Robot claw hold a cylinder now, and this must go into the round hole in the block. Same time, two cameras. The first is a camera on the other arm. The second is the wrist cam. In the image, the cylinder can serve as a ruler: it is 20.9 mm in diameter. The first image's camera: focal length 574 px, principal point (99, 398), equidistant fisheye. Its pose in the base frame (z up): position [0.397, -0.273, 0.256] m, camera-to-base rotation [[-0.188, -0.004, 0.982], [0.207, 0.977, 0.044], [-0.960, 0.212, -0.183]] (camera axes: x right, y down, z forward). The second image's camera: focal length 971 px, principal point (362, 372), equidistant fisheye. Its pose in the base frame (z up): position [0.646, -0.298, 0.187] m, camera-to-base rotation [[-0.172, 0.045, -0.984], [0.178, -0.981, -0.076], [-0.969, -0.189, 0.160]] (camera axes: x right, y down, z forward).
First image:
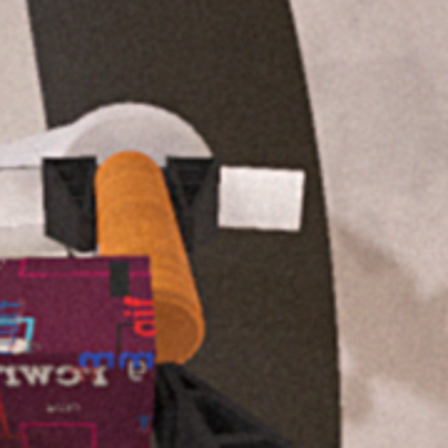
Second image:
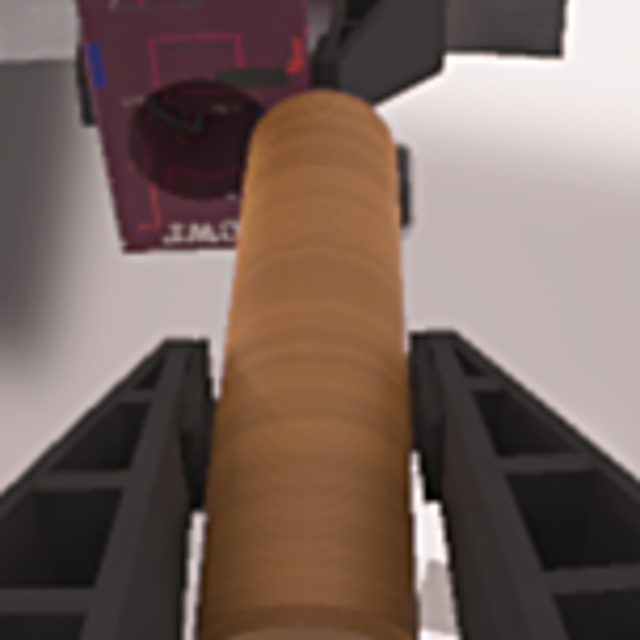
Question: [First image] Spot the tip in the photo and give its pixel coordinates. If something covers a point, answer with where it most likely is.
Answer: (154, 337)
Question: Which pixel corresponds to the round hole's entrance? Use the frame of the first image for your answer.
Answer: (66, 345)
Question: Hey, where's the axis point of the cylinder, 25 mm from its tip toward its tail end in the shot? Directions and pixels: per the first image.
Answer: (144, 271)
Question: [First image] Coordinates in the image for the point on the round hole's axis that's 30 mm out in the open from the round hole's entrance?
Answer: (75, 262)
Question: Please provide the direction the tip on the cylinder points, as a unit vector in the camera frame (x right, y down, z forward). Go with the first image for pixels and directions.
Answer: [0.03, 0.71, -0.71]
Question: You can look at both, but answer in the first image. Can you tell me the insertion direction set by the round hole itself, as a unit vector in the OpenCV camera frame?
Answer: [-0.03, 0.74, -0.68]
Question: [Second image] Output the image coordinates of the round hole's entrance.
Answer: (201, 142)
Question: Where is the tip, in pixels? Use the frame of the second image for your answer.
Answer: (323, 148)
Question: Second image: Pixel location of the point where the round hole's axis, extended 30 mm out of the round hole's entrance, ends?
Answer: (186, 286)
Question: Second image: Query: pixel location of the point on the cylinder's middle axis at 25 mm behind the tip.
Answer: (318, 260)
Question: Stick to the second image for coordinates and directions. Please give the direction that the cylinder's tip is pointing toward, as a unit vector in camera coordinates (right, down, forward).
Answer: [-0.01, -0.73, 0.68]
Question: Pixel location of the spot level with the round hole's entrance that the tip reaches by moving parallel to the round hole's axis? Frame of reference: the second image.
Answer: (323, 141)
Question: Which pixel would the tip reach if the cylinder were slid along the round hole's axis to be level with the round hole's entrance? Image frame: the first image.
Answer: (155, 343)
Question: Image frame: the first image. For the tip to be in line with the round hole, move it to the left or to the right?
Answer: Left
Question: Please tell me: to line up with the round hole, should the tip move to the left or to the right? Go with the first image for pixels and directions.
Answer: Left
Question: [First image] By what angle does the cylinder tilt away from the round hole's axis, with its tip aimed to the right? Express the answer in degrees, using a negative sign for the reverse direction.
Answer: 3.0
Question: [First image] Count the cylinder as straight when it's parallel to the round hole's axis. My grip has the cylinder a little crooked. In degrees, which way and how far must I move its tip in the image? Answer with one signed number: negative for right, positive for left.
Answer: 3.0°
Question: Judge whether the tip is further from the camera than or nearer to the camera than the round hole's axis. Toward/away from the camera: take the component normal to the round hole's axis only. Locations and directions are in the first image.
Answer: Nearer
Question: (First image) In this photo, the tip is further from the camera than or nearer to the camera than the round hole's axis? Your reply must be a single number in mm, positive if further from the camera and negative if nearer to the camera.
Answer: -1.1
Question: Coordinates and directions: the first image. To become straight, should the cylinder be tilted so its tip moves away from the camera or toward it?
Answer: It should be tilted so its tip moves away from the camera.
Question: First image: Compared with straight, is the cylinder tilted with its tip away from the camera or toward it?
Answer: It's tilted with its tip toward the camera.
